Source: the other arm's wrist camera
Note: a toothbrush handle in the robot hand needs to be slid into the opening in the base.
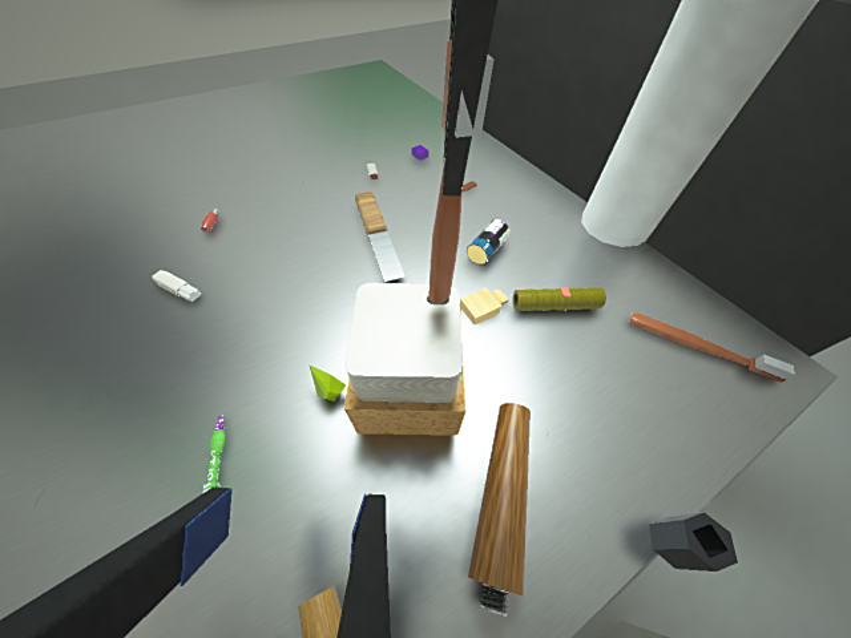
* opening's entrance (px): [437, 299]
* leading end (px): [439, 298]
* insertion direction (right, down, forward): [-0.01, 0.58, 0.81]
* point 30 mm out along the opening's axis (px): [440, 265]
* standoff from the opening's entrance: 7.8 mm
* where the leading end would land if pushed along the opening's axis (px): [438, 306]
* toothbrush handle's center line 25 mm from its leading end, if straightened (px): [441, 270]

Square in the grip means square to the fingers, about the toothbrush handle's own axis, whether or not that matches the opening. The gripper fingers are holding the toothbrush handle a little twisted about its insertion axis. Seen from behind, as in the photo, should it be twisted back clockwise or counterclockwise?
Clockwise

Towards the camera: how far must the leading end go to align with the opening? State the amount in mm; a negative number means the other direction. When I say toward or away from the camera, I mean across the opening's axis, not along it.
-6.0

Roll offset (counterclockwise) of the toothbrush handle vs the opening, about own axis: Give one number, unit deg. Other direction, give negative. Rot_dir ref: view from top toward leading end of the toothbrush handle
+17

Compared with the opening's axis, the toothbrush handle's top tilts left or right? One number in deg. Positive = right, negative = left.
+1

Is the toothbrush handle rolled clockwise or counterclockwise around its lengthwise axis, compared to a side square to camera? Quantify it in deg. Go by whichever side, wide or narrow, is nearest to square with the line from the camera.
22 degrees counterclockwise
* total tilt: 1 degree
